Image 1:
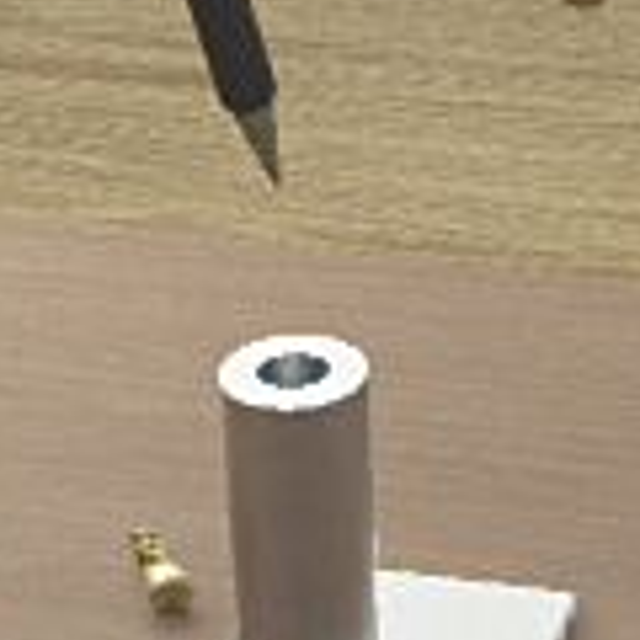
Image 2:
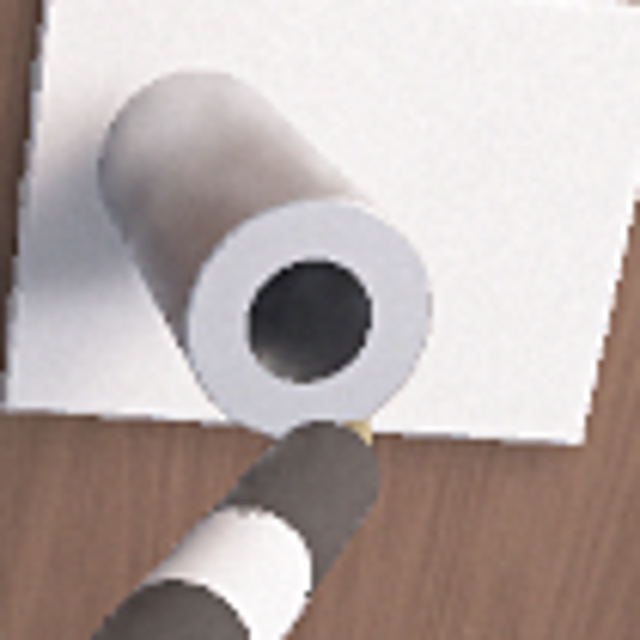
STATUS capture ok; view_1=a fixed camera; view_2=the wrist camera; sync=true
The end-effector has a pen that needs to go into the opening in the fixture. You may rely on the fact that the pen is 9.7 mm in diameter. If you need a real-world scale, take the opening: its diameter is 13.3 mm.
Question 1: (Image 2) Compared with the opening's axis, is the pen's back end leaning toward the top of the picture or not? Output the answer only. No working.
yes
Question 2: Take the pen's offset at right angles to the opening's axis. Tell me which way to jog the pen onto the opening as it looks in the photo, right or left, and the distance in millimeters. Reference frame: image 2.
Right, 2 millimeters
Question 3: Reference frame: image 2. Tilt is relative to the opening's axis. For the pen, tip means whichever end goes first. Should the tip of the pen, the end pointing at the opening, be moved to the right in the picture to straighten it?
No
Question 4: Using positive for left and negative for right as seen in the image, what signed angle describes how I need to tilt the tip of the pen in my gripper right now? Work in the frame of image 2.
22.5°
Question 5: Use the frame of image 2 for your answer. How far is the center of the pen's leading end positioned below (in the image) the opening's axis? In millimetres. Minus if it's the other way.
0
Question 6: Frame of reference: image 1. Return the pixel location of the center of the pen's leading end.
[278, 186]
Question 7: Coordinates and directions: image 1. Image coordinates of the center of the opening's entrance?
[293, 370]
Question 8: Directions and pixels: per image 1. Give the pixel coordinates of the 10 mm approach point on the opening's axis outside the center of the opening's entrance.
[290, 319]
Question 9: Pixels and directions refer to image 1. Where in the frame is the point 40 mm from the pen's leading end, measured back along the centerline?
[222, 12]
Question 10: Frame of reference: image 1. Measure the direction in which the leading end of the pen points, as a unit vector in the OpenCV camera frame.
[0.26, 0.51, 0.82]
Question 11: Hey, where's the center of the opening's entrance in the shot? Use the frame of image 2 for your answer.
[308, 322]
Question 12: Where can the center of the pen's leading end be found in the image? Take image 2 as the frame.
[366, 423]
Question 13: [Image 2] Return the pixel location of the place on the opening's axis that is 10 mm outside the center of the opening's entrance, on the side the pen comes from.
[328, 348]
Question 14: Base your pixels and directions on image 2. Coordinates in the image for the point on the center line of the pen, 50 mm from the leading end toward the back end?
[250, 564]
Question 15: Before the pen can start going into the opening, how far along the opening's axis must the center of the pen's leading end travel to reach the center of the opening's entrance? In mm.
36 mm
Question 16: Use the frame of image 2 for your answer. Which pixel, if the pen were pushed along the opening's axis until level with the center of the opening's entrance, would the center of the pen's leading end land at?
[291, 319]
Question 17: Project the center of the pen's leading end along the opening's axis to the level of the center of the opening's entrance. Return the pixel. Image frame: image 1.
[288, 375]
